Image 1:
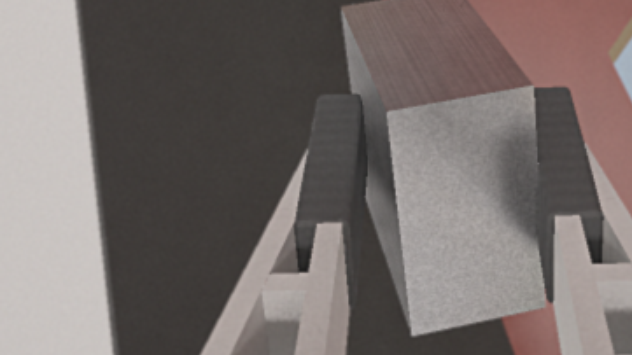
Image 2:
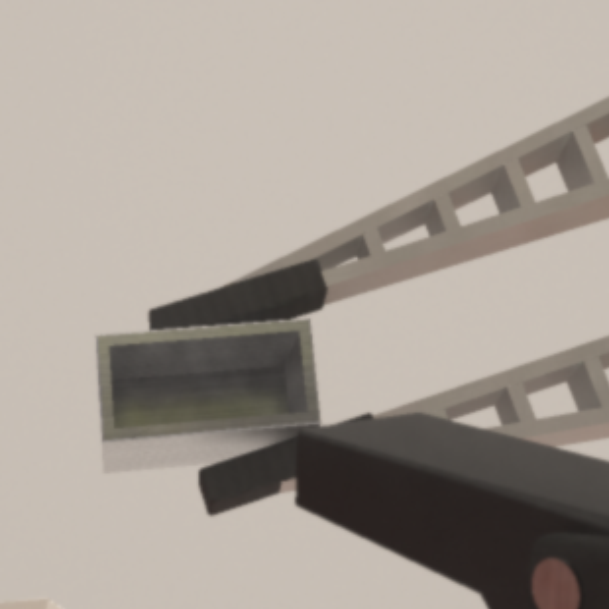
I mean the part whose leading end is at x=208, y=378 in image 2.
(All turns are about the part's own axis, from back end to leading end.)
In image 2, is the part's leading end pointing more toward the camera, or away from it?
Toward
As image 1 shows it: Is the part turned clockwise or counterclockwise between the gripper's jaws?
Counterclockwise
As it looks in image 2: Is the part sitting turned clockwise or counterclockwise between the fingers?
Clockwise
